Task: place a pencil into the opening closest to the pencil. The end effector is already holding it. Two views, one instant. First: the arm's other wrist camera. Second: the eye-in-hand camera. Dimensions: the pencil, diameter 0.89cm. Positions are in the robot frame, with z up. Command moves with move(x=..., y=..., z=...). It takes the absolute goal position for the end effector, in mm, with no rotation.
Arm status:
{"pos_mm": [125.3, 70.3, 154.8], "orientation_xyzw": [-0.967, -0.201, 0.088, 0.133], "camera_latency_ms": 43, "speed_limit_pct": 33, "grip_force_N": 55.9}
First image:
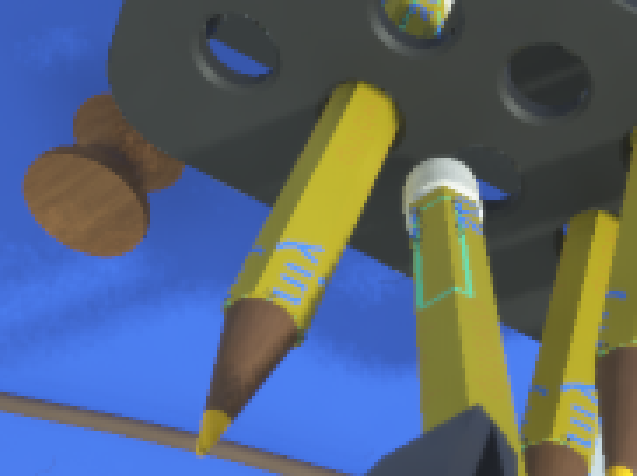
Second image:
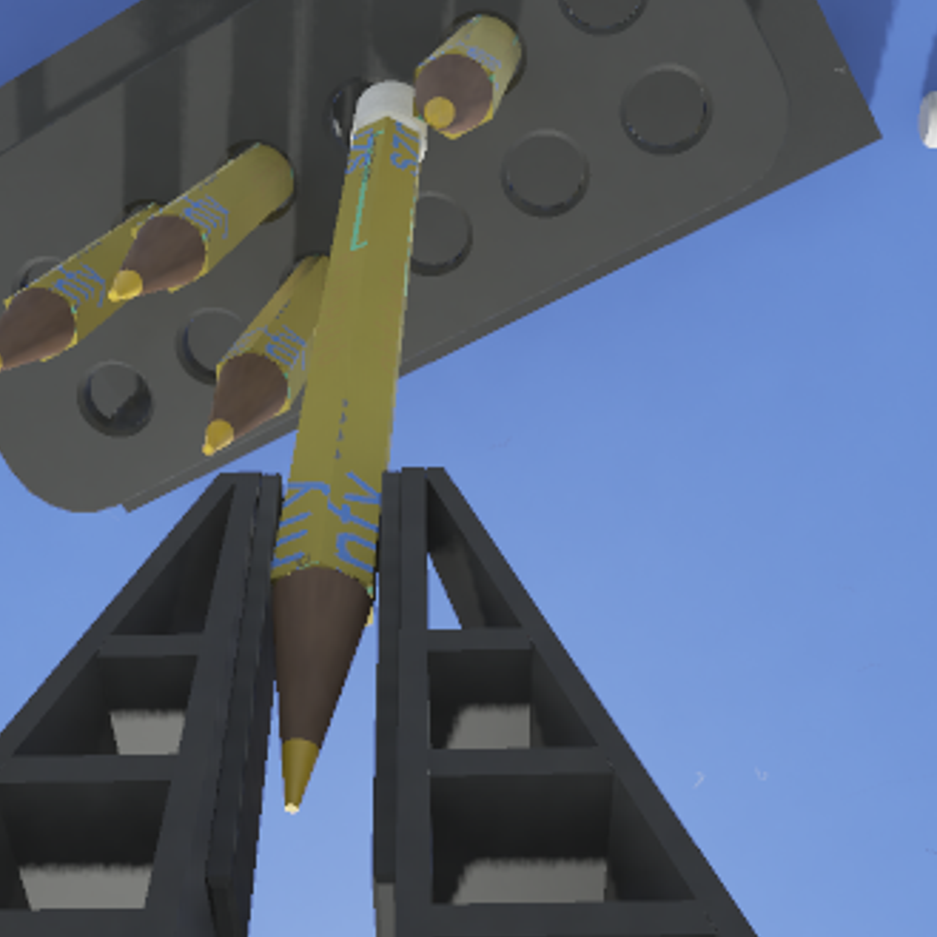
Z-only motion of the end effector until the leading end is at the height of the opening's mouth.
move(x=125.3, y=70.3, z=149.7)
